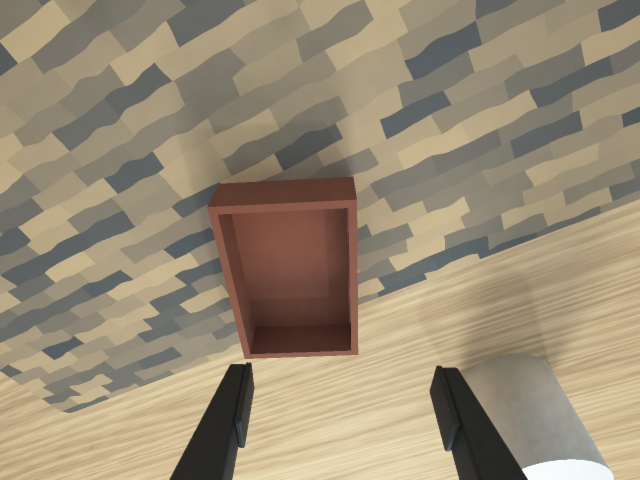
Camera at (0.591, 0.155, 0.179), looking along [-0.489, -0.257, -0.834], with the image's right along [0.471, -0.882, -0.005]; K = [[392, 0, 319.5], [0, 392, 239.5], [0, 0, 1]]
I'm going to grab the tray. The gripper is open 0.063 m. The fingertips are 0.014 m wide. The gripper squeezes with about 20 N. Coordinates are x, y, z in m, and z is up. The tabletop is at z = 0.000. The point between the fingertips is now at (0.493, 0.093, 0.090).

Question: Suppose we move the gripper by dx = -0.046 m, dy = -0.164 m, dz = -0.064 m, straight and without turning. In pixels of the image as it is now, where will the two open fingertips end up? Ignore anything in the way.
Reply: (473, 409) and (569, 411)

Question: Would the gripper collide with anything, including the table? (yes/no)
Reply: yes

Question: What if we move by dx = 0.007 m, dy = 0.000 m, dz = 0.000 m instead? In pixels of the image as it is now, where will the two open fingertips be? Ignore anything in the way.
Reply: (260, 364) and (444, 367)

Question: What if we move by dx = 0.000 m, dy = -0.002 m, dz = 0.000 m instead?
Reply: (257, 376) and (435, 379)

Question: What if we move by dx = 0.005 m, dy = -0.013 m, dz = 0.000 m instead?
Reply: (293, 378) and (471, 381)

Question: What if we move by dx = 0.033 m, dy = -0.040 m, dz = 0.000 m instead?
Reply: (402, 355) and (589, 358)

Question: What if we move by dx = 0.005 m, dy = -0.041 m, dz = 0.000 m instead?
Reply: (360, 400) and (529, 403)

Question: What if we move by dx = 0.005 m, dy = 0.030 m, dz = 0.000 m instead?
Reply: (173, 337) and (366, 341)

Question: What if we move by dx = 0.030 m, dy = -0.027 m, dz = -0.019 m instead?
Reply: (359, 307) and (528, 310)
